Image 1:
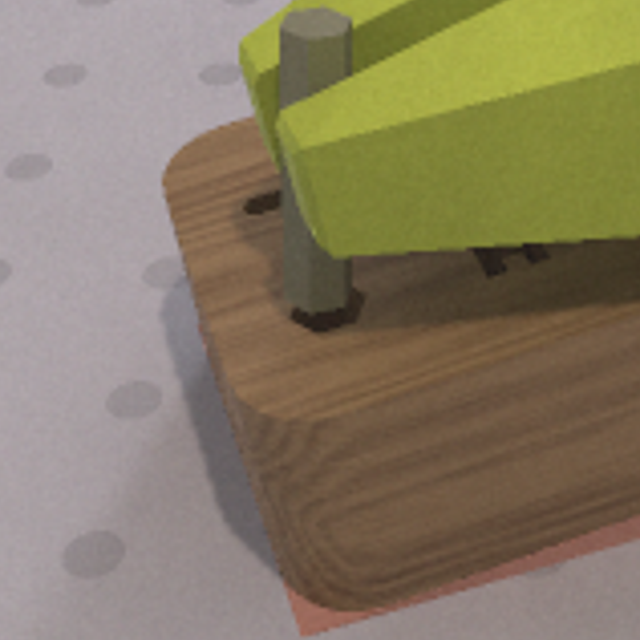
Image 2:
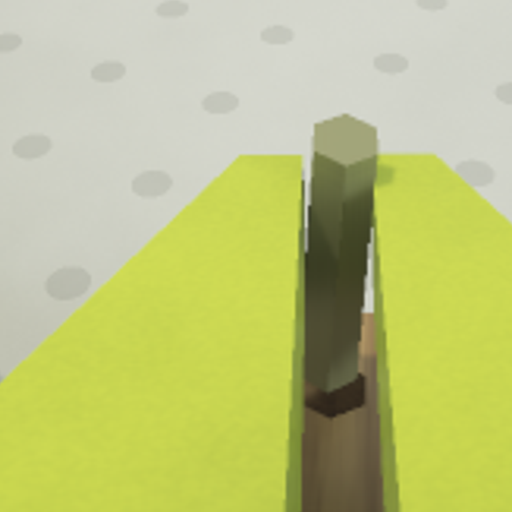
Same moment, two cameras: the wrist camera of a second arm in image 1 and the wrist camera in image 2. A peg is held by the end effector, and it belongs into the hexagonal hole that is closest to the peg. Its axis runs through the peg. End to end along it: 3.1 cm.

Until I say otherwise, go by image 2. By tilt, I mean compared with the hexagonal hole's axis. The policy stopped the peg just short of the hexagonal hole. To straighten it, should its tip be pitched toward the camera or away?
Its tip should be pitched toward the camera.
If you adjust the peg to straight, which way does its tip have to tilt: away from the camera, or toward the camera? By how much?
Toward the camera, 11 degrees
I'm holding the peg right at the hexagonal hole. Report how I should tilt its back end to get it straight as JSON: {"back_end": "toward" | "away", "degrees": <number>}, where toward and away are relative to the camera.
{"back_end": "away", "degrees": 11}
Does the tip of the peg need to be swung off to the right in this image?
Yes.
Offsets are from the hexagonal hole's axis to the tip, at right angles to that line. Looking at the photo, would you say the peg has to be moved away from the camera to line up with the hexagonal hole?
No
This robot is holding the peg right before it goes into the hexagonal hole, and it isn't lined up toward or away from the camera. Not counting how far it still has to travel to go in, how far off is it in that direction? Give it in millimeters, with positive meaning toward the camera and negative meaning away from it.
-1 mm
